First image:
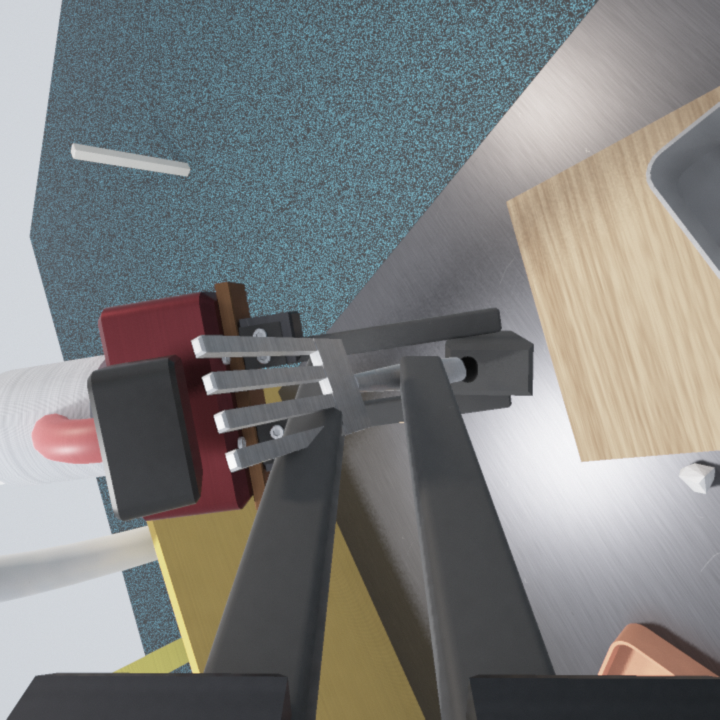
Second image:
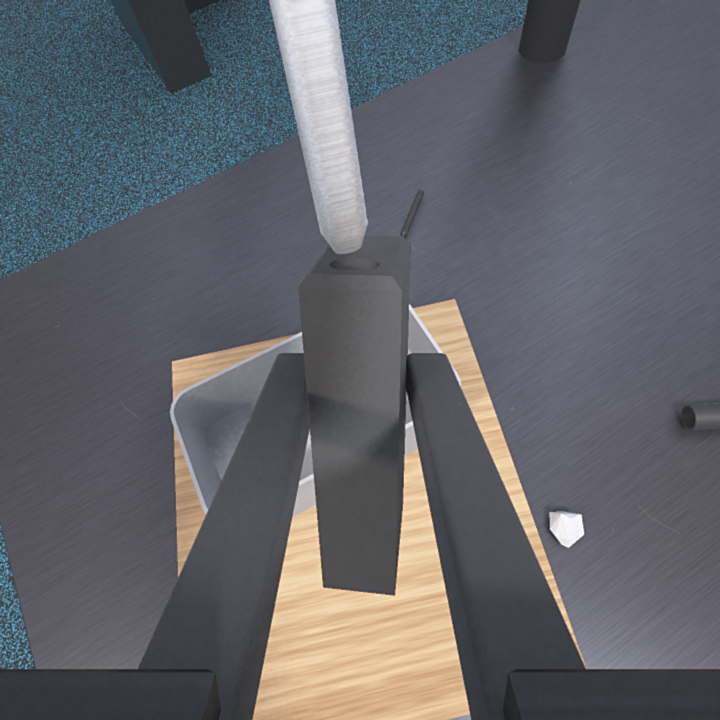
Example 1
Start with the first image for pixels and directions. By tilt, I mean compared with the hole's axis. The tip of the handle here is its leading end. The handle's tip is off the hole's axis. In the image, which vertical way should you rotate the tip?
Up
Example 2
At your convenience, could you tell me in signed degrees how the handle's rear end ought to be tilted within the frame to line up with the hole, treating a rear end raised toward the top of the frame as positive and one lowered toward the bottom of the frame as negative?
-5°
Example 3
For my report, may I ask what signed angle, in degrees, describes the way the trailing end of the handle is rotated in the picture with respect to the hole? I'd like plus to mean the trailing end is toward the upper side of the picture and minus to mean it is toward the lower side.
+5°
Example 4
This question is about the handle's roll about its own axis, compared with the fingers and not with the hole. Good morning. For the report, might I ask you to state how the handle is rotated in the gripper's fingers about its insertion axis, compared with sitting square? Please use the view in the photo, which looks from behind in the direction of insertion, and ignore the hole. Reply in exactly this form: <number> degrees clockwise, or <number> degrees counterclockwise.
21 degrees counterclockwise
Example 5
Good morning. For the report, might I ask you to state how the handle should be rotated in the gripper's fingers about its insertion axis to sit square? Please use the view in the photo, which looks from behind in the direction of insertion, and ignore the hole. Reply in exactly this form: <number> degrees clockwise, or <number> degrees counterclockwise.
21 degrees clockwise
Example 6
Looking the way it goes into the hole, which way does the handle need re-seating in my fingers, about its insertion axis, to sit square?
Clockwise
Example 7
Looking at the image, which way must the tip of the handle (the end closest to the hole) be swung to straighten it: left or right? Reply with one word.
left
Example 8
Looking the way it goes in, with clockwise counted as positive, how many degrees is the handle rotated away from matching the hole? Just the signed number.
-23
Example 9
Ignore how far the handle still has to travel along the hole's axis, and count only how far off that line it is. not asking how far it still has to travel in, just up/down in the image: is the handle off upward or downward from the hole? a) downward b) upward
b
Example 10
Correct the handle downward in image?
Yes
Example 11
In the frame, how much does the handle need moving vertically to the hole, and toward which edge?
1 mm, toward the bottom edge
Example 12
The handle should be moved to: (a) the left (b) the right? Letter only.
b
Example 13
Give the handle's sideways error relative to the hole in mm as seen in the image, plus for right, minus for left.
-3 mm
